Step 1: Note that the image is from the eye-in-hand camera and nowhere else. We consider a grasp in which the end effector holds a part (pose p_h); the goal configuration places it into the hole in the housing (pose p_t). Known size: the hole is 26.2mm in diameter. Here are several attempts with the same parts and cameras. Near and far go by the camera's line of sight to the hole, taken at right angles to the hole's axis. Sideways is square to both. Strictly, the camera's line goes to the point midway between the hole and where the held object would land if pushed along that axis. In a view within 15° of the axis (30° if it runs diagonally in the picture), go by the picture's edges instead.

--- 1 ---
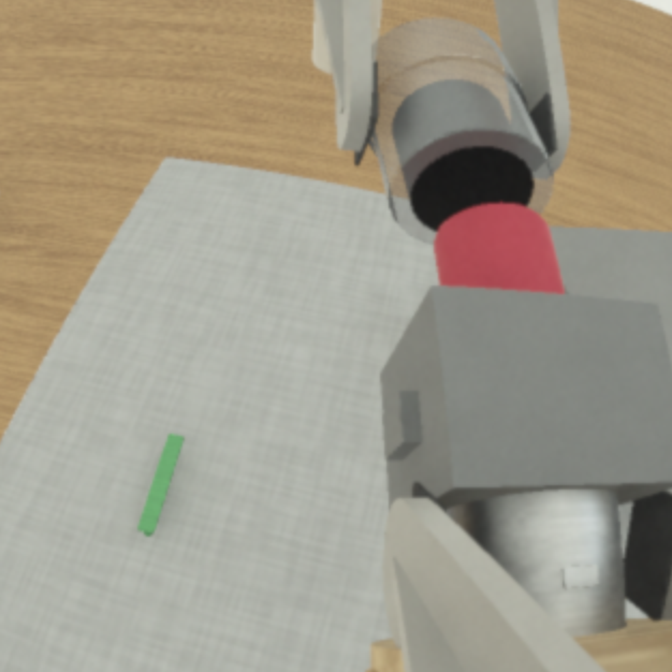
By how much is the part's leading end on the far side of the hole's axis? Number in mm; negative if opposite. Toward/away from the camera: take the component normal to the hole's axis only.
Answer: 4
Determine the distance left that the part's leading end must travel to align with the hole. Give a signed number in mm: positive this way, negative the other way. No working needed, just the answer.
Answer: 1
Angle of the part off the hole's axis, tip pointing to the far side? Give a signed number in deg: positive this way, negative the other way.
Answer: -8
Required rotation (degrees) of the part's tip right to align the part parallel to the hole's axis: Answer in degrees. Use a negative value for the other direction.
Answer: -5
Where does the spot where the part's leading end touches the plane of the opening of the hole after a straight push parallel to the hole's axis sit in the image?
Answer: [481, 205]

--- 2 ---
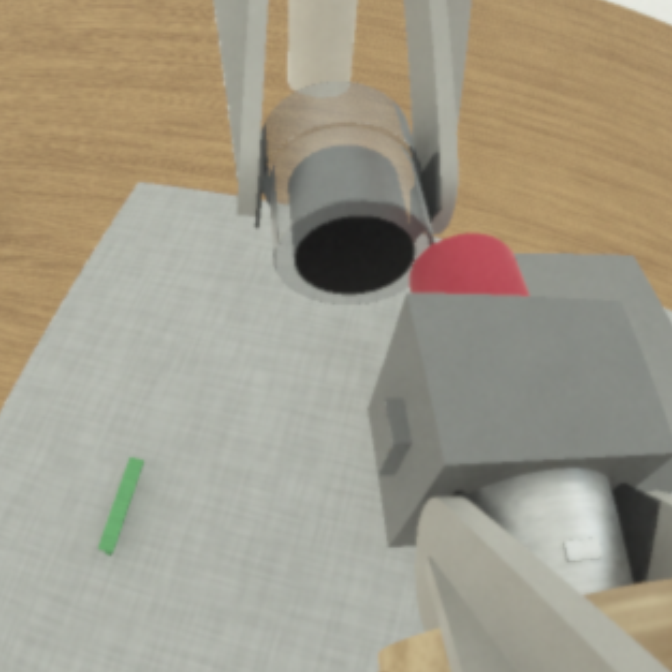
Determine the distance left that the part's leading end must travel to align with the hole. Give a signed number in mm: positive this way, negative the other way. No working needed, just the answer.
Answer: 22
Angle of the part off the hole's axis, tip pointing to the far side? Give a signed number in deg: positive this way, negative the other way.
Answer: 1
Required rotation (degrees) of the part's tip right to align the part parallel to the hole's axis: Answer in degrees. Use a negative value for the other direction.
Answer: 3
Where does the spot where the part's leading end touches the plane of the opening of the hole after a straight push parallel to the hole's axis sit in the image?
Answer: [457, 254]

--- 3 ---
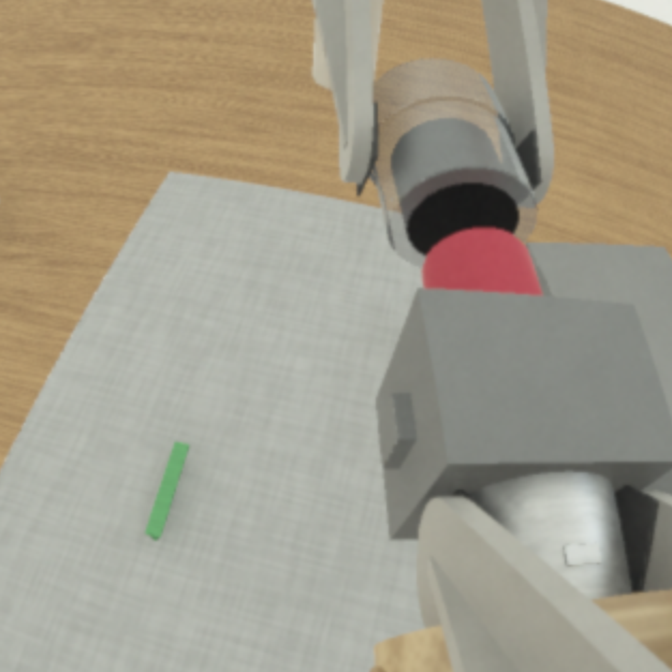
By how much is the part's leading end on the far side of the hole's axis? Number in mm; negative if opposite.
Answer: 0
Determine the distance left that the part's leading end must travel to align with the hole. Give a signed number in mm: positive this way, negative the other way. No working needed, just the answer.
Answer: 0
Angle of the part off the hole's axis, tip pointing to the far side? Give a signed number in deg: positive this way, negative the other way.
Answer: 0
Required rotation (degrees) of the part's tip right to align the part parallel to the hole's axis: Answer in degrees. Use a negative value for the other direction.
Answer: 0
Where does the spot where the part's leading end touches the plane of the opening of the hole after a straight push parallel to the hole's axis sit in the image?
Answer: [463, 224]

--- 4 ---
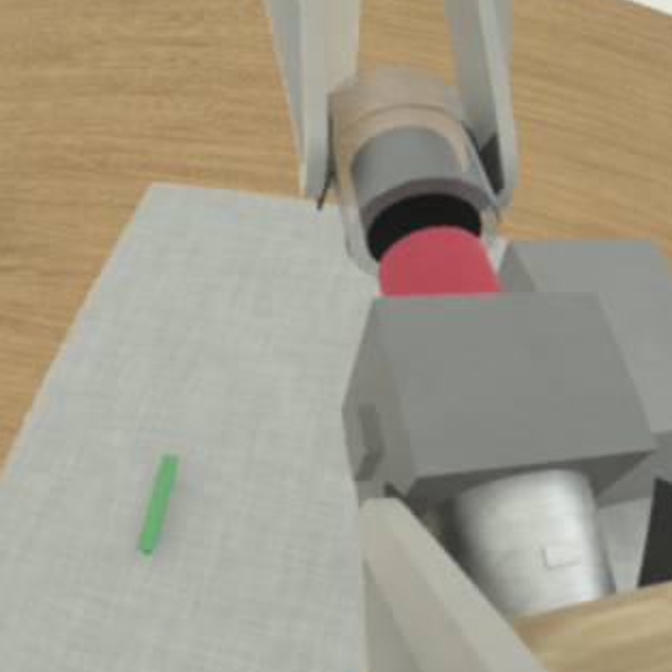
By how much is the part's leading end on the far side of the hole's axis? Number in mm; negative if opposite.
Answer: -1
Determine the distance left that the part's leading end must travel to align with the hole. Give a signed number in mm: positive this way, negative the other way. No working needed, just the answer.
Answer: 0
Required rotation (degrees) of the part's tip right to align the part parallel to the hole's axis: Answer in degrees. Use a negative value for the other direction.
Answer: 3
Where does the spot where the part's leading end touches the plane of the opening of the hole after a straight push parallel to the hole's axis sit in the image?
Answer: [422, 234]

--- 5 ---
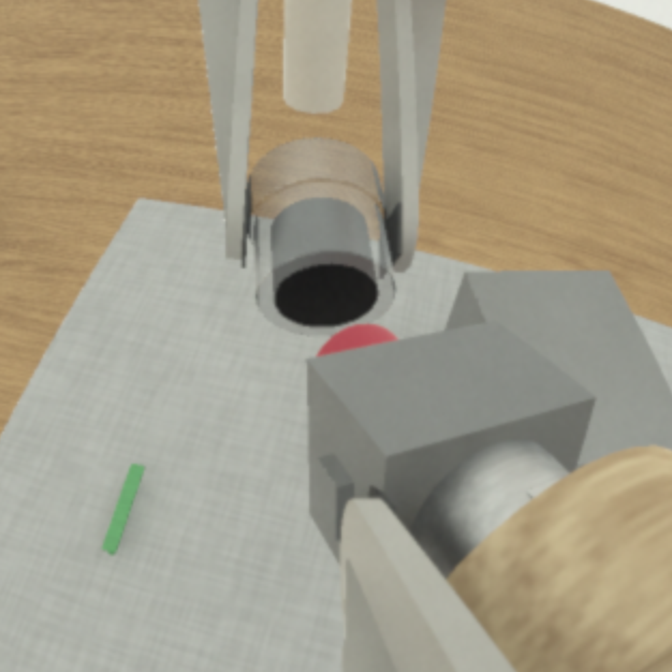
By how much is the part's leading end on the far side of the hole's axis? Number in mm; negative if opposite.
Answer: 2
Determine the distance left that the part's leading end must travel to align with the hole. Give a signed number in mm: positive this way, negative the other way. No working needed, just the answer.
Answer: 5
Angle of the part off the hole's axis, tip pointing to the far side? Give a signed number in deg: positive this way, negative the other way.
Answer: 26
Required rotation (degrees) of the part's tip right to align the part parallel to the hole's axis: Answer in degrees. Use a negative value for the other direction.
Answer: 22
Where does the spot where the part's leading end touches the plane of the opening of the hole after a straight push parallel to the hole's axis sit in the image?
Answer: [347, 300]

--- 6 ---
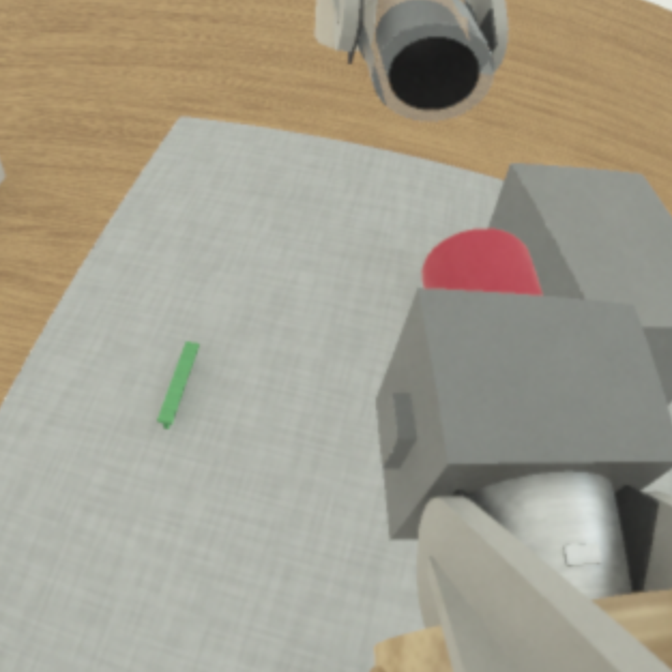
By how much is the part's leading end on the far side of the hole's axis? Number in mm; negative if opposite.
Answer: 0
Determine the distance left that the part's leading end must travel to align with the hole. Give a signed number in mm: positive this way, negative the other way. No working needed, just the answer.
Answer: -5
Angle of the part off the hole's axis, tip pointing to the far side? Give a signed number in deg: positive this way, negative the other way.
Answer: 1
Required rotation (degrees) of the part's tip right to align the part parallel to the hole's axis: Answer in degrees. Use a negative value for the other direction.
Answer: 1
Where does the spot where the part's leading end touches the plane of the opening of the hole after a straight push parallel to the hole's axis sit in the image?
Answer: [418, 80]

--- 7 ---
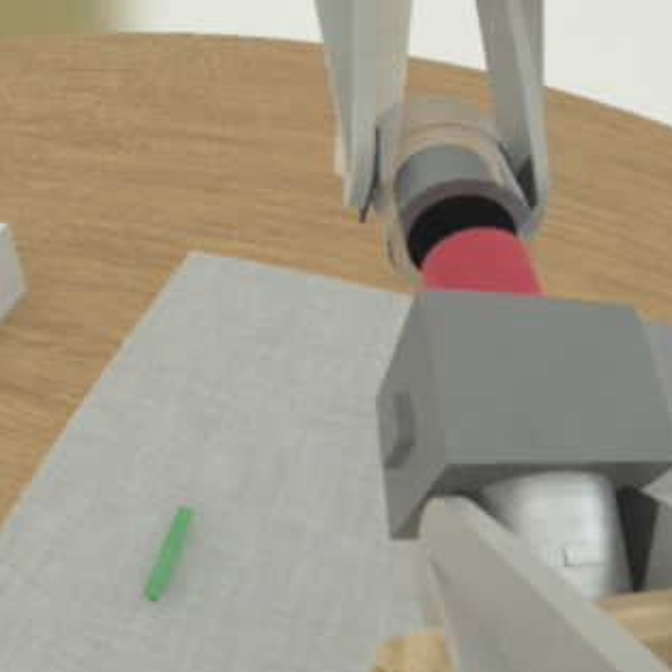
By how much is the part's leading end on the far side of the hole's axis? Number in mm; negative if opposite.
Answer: -3
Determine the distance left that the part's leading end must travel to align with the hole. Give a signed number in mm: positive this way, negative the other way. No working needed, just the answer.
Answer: 1
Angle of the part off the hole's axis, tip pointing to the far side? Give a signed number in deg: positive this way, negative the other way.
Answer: -10
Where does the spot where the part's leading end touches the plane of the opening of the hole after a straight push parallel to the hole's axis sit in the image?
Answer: [464, 232]

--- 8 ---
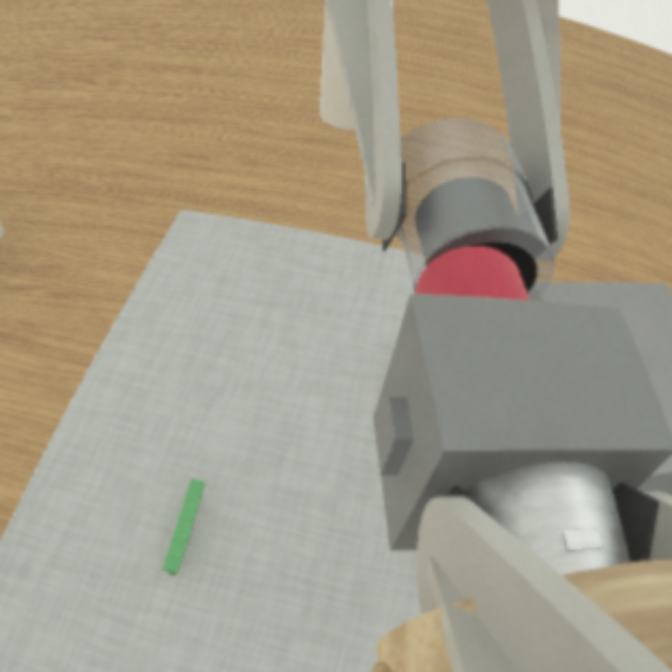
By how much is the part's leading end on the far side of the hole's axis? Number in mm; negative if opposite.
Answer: -9
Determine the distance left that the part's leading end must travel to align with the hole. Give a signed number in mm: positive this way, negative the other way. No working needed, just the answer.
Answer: -5
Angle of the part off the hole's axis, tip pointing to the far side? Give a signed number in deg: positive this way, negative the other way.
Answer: 3
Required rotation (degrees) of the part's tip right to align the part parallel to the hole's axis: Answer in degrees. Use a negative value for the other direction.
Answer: 2
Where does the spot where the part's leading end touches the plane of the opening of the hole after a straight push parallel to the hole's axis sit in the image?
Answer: [460, 262]
